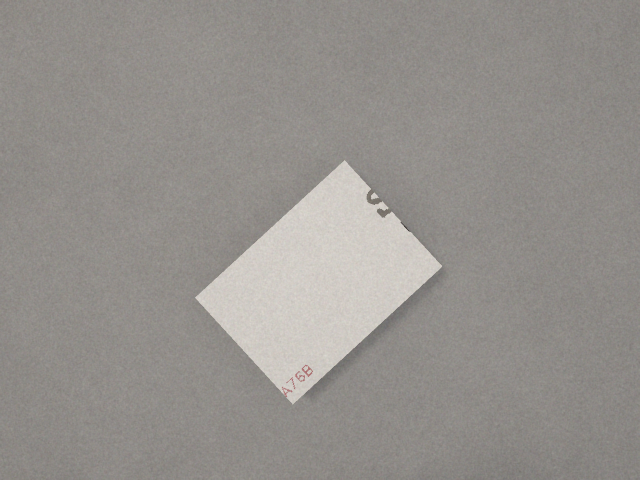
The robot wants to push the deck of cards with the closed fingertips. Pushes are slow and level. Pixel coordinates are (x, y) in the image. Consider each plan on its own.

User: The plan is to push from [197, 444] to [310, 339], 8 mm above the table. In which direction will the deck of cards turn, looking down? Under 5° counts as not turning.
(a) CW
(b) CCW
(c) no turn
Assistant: b

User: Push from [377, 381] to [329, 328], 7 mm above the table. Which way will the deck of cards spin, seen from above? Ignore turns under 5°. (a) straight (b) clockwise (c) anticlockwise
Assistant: b

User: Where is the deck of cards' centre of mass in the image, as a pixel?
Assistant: [318, 280]

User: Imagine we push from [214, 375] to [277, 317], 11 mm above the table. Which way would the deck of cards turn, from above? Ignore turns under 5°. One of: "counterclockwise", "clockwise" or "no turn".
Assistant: no turn

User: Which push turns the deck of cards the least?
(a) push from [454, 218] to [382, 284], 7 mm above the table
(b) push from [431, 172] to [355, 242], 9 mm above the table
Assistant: (b)
